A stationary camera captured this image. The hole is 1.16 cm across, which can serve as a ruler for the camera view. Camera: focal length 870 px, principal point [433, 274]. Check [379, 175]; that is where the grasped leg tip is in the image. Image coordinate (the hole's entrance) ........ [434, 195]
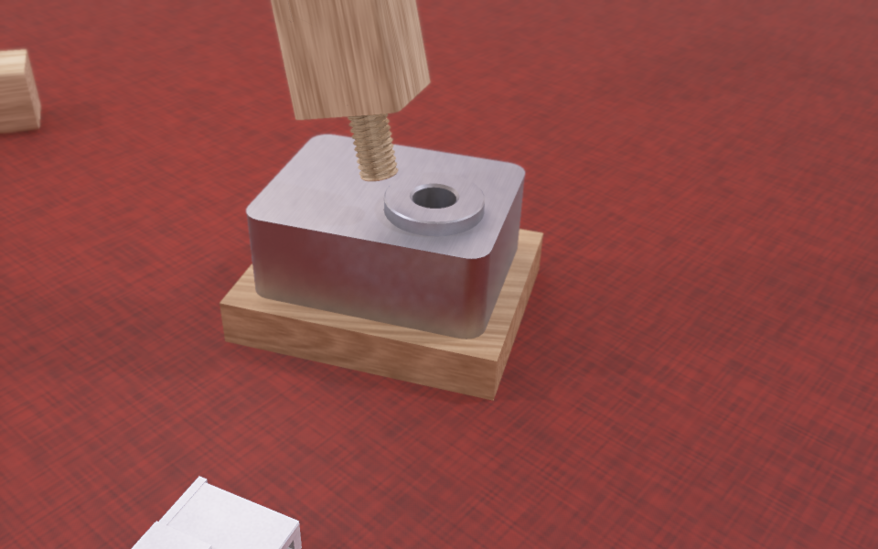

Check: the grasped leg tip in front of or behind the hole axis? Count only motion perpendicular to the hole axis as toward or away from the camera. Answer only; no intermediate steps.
in front
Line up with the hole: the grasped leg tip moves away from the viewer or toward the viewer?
away
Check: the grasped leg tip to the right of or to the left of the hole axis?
left
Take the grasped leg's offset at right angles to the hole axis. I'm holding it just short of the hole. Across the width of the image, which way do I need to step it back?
To the right.
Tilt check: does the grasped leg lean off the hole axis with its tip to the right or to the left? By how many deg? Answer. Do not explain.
right, 10°
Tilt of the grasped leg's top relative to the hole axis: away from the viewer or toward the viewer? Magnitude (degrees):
away, 10°
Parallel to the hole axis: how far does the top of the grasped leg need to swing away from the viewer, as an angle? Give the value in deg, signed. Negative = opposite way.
-10
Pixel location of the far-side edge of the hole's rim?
[434, 184]
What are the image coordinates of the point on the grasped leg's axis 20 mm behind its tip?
[364, 97]
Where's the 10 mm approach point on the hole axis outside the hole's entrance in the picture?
[435, 161]
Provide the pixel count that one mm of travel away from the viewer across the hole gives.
1.9
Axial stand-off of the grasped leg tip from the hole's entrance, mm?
7.4 mm
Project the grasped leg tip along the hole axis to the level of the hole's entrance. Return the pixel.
[379, 200]
